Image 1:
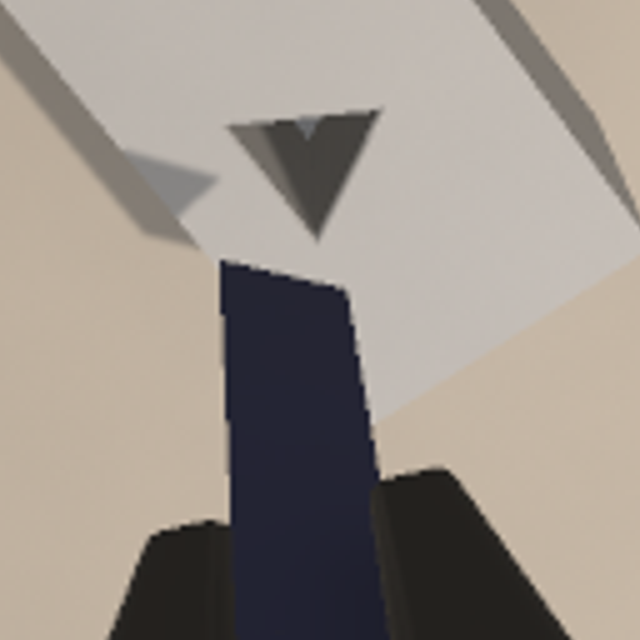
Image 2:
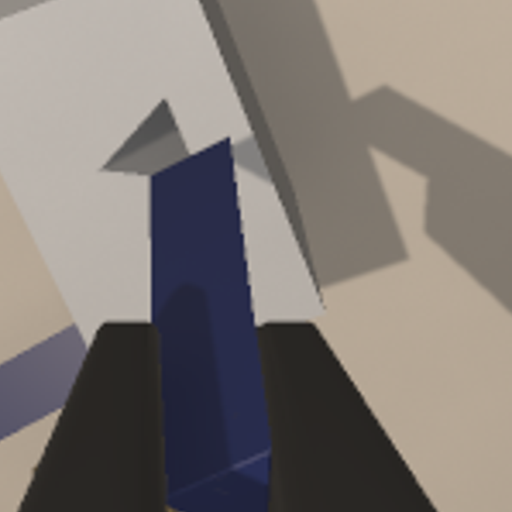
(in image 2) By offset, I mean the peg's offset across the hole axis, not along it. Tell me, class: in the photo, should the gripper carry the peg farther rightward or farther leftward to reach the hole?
It should carry it farther leftward.

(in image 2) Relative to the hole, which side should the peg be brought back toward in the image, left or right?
Left

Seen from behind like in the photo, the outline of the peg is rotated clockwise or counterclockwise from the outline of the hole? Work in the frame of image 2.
clockwise

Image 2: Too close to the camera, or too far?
Too close.

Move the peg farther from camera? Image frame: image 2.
Yes

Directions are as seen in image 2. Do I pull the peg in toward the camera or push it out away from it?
Push it out away from the camera, 5.5 mm.

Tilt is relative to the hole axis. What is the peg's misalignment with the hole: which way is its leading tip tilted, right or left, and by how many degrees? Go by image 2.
Right, 2 degrees

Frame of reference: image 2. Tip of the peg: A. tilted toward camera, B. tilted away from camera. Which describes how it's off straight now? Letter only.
B

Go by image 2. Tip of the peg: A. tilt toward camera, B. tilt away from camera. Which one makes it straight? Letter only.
A
